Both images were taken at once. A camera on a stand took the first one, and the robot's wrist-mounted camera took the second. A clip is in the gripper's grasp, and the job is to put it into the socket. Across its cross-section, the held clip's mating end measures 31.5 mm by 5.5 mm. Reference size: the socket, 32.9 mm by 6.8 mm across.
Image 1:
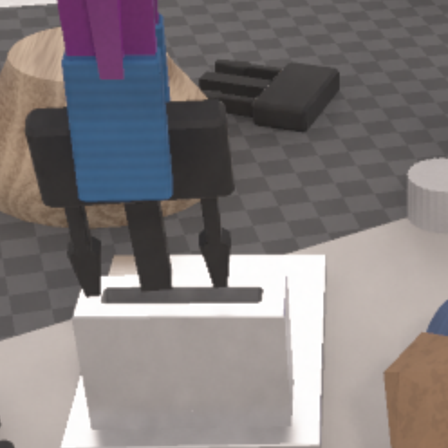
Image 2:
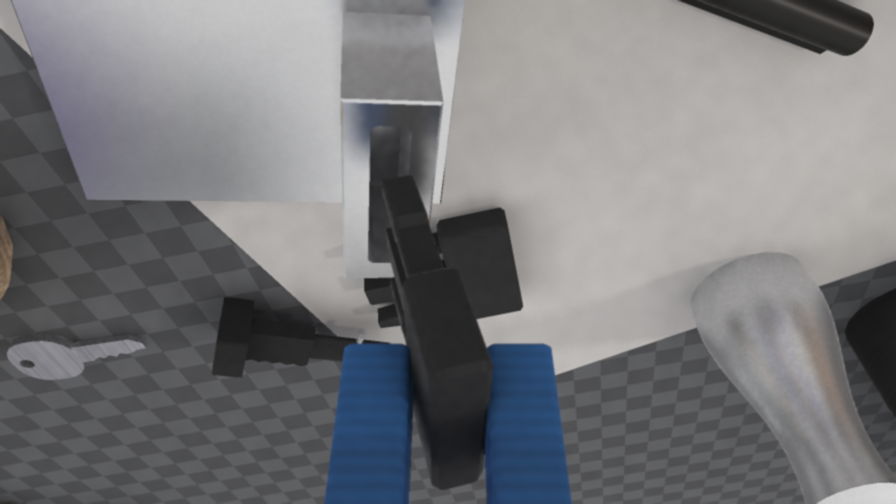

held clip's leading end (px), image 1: (157, 283)
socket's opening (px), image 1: (182, 295)
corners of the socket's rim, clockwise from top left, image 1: (104, 286), (264, 286), (262, 303), (99, 304)
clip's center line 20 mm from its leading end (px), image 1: (142, 205)
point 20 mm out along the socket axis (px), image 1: (173, 209)
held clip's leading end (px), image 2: (401, 235)
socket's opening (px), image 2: (387, 201)
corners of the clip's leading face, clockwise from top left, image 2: (380, 180), (413, 174), (417, 282), (390, 287)
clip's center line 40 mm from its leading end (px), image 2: (459, 433)
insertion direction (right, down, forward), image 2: [-0.09, -0.72, 0.68]
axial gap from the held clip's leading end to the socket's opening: 4.3 mm
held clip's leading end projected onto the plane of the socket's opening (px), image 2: (400, 219)
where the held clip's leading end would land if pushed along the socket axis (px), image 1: (159, 301)
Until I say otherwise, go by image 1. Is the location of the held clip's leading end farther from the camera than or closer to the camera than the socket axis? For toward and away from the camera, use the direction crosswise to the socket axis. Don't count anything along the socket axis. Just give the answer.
closer
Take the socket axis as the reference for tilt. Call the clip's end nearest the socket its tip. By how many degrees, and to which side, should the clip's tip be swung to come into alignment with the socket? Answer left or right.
2.3 degrees, left
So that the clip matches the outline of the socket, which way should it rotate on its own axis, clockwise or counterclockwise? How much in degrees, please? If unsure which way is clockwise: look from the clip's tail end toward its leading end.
clockwise, 5.6°
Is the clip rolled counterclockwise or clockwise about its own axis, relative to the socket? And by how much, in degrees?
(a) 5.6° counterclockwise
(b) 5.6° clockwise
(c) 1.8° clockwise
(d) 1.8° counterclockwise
a
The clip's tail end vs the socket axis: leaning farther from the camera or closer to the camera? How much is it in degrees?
closer, 9.3°
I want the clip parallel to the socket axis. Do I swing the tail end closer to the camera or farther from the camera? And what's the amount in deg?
farther, 9.3°
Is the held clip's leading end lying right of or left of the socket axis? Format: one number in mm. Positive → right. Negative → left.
-4.8
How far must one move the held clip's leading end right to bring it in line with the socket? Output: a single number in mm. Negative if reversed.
4.8
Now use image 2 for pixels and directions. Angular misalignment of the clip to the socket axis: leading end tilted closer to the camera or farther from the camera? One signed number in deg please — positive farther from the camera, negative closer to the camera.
-1.5
